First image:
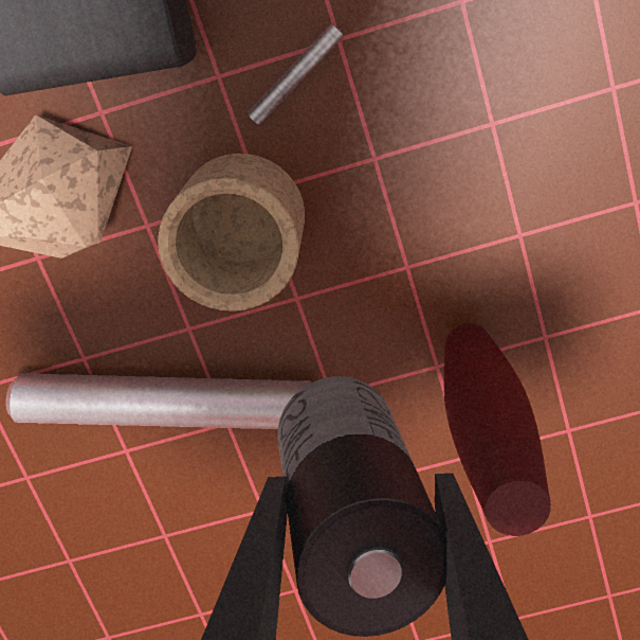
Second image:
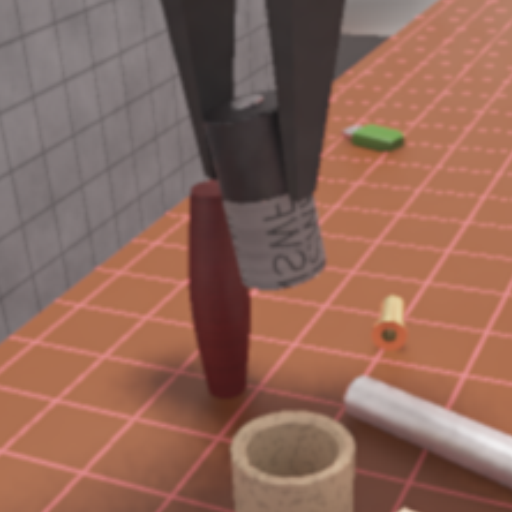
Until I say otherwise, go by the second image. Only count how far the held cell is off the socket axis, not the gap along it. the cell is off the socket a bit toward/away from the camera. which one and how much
away, 41.6 mm

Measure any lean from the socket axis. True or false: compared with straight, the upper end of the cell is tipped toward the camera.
False

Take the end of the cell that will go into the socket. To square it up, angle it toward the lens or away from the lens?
Away from the lens

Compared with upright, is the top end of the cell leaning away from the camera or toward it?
away

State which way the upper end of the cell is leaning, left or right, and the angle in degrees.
Left, 10 degrees

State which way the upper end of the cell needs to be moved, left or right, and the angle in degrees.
Right, 10 degrees
